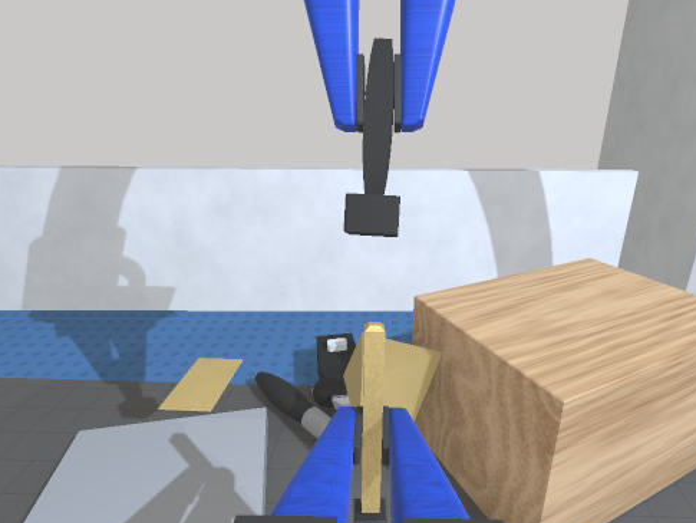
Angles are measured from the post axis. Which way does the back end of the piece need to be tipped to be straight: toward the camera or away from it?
The back end needs to be tipped toward the camera.

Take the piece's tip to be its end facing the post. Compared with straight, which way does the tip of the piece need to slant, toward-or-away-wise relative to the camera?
Away from the camera

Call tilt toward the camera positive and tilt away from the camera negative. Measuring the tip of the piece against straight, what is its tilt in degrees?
+13°

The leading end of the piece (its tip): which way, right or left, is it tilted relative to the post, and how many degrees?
Left, 2°

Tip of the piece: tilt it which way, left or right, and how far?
2° to the right

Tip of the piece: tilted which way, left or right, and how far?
2° to the left

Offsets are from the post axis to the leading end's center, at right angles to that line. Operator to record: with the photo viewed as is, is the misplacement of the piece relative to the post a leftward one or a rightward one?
Leftward

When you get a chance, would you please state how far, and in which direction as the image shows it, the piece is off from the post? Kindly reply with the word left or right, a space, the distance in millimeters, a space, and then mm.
left 1.2 mm

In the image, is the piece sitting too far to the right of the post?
No
